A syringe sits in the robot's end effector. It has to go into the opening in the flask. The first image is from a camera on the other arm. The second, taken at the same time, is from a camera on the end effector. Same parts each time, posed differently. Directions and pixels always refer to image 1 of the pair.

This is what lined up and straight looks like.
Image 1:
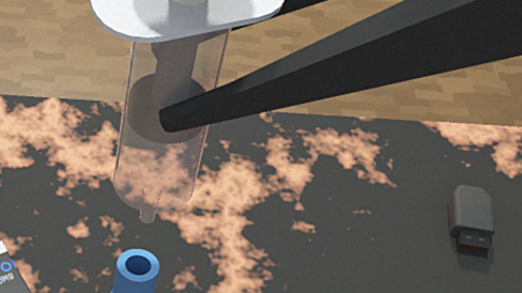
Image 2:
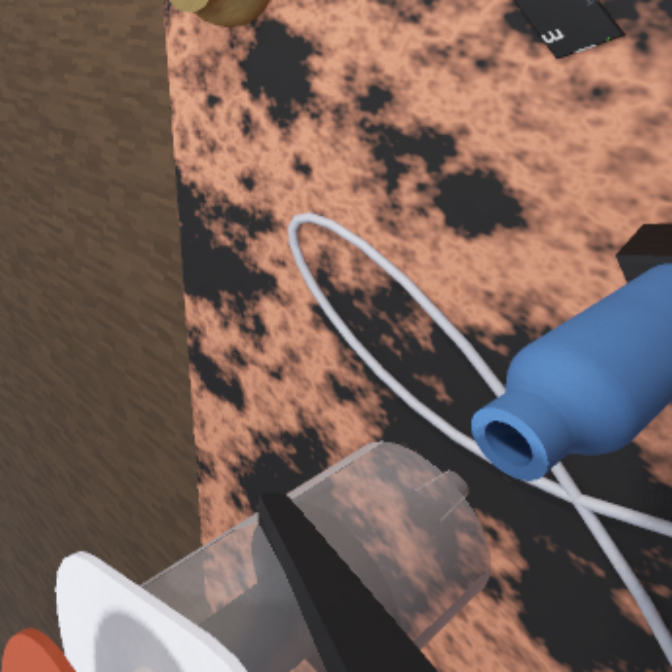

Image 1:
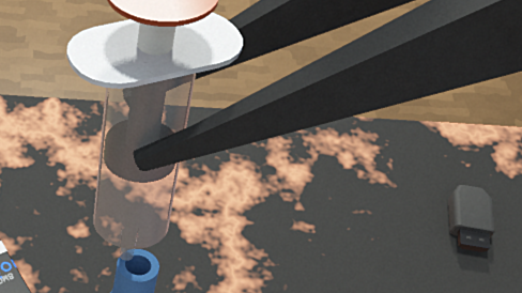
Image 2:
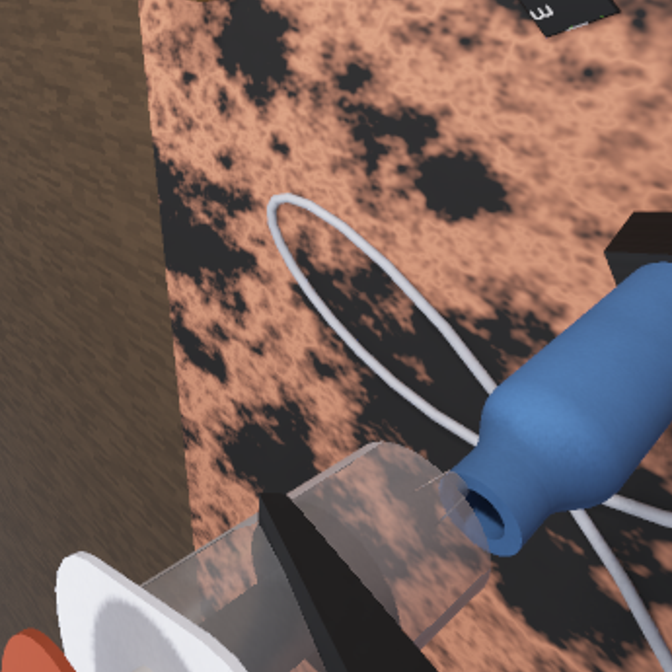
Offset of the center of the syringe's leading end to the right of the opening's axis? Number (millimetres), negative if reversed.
-3.9
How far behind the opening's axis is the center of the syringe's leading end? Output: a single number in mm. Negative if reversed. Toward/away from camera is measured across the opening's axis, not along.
2.6
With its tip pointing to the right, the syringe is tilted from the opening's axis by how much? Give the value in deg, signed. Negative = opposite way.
1
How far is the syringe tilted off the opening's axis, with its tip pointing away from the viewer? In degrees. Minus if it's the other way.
-4
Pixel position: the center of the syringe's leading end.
[126, 255]
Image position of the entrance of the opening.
[138, 265]
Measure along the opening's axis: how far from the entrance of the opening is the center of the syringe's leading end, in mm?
0.3 mm

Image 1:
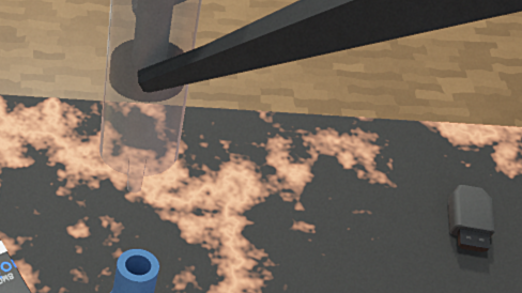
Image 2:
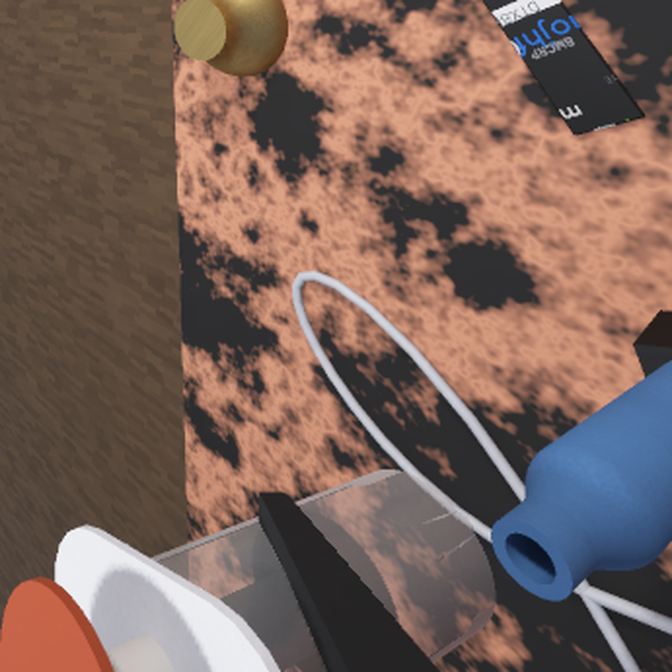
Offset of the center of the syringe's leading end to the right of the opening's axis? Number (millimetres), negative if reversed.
-5.0
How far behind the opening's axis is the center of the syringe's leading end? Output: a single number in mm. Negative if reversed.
10.9
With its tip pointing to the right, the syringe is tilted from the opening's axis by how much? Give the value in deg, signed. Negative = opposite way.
2
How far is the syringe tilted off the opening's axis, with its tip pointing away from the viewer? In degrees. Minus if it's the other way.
-4
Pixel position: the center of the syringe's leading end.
[134, 188]
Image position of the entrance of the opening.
[138, 265]
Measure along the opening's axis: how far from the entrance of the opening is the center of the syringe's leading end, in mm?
21.0 mm

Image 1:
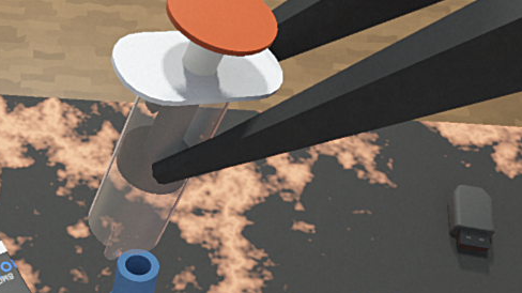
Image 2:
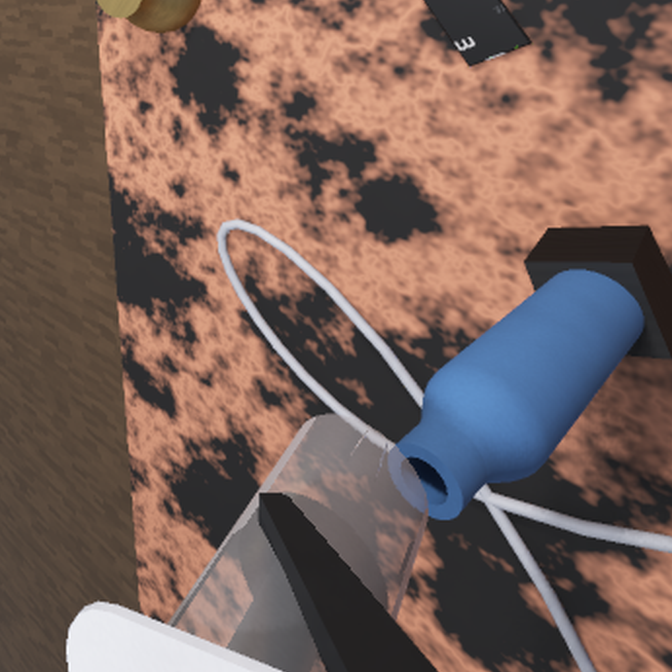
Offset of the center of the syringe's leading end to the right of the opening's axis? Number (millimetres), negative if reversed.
-8.6
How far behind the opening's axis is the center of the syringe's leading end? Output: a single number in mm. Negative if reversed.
1.9
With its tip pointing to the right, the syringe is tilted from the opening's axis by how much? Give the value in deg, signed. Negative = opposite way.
-11
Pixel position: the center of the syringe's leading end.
[110, 254]
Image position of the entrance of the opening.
[138, 265]
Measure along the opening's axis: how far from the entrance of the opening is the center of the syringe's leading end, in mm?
0.5 mm
